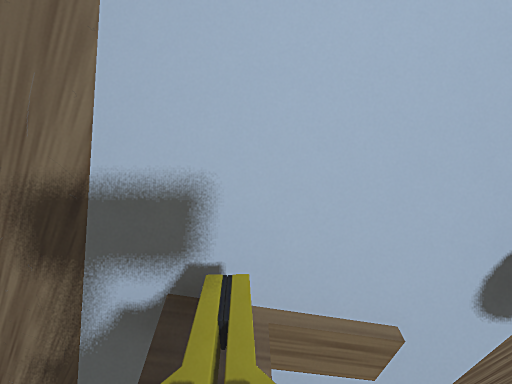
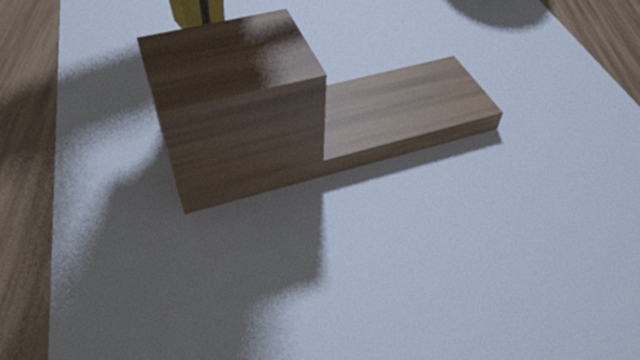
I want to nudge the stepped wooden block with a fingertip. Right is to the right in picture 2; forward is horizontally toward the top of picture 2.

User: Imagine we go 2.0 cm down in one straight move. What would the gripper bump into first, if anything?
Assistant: Nothing
